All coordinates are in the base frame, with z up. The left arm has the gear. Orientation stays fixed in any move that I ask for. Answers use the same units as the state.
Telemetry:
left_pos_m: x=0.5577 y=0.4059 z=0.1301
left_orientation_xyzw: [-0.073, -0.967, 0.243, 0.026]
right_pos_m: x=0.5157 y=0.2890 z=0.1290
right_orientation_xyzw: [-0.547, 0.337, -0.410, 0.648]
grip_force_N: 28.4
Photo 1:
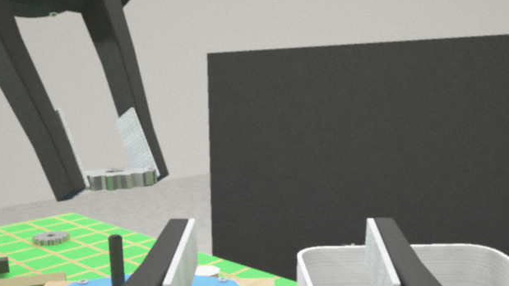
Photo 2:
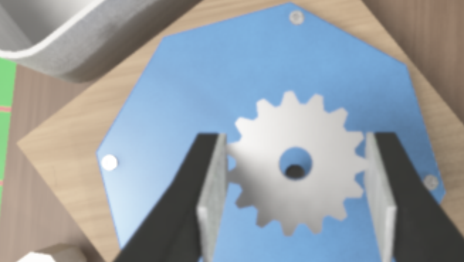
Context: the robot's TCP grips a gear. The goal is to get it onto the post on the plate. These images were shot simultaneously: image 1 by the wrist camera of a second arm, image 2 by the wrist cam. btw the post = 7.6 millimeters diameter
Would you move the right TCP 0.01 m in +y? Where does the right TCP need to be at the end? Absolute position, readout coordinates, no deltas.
x=0.5157 y=0.2990 z=0.1290
